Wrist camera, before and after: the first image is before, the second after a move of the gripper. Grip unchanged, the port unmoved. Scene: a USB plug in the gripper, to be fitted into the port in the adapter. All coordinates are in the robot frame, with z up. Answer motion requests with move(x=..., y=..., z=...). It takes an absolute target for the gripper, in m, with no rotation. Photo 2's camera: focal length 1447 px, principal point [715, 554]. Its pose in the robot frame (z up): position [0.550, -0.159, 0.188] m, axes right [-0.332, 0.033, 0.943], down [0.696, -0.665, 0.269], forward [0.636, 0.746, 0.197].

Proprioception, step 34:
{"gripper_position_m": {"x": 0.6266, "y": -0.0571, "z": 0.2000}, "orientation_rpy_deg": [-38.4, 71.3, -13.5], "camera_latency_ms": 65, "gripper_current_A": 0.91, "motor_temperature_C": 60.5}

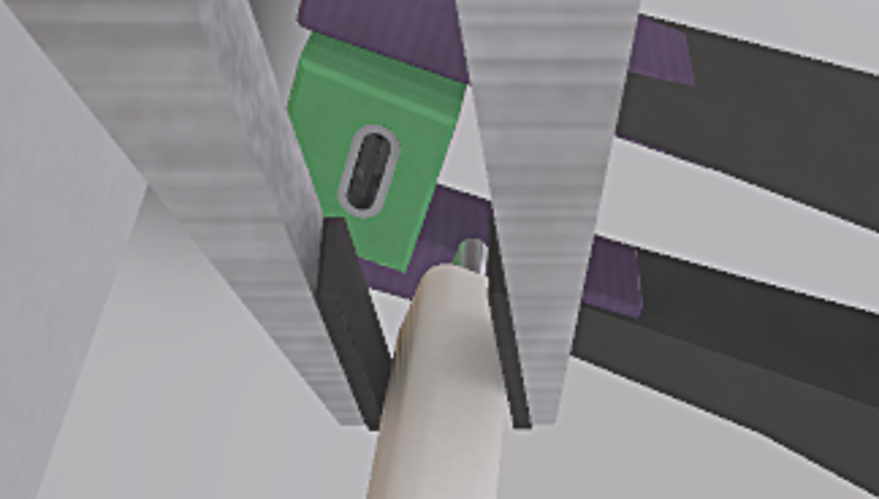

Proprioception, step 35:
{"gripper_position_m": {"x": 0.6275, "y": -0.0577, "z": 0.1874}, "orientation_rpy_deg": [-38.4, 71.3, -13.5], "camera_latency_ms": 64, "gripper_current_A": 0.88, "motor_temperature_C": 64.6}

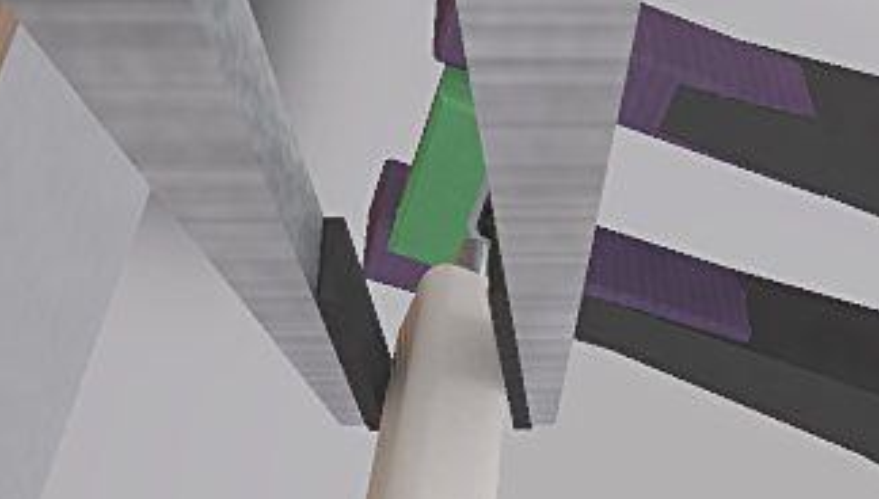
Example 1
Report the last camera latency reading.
64 ms
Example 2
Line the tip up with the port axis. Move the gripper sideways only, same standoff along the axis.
move(x=0.6263, y=-0.0576, z=0.1894)
